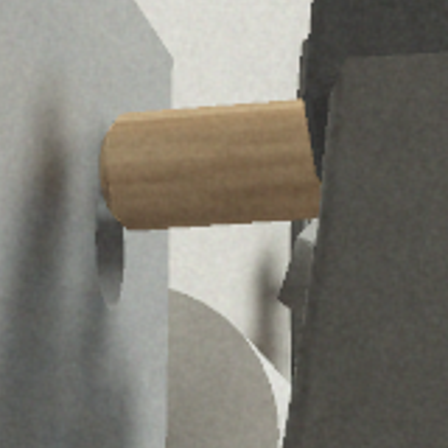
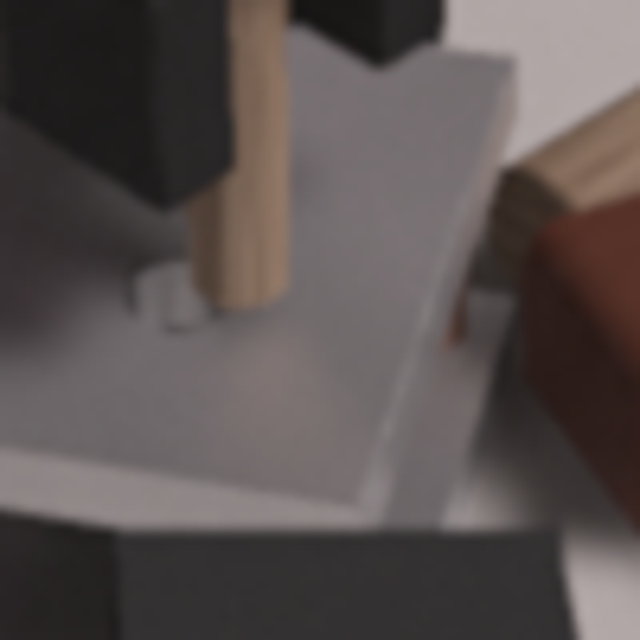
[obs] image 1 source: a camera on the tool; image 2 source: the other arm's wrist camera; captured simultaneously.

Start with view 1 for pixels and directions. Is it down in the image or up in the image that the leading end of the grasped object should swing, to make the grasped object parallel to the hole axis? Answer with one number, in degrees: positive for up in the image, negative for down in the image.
2

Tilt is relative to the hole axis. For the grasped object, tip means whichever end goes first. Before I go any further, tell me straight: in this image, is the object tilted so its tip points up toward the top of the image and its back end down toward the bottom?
No

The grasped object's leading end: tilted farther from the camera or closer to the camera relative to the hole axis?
Farther

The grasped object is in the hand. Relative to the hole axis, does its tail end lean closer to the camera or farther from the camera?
Closer

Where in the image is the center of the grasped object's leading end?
(116, 173)

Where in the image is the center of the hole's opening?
(110, 246)

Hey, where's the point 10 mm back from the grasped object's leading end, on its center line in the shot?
(269, 161)

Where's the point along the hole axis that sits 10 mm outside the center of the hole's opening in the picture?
(269, 240)

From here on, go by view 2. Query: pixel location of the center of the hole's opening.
(178, 297)

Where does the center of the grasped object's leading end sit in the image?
(239, 288)

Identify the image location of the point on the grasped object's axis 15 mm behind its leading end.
(235, 113)

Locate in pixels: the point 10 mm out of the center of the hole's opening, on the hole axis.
(170, 194)

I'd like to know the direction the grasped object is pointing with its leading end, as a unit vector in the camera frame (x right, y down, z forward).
[0.06, 0.84, 0.54]

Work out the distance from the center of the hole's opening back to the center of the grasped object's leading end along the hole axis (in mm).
0.6

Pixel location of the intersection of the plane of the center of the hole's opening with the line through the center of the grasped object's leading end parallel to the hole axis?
(239, 294)

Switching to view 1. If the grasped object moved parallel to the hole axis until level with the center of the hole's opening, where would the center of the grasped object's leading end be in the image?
(107, 173)
